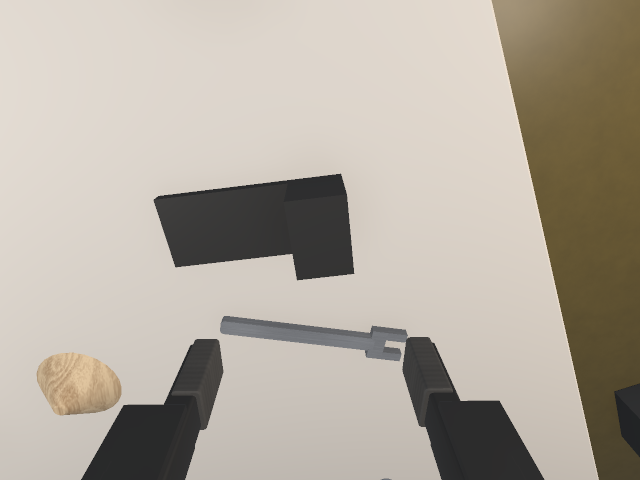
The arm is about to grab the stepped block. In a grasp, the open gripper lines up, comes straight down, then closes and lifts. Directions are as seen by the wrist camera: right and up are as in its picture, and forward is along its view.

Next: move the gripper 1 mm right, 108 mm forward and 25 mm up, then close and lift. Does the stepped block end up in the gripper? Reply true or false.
false

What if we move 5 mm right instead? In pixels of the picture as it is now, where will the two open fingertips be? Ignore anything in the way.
(233, 356) and (415, 354)
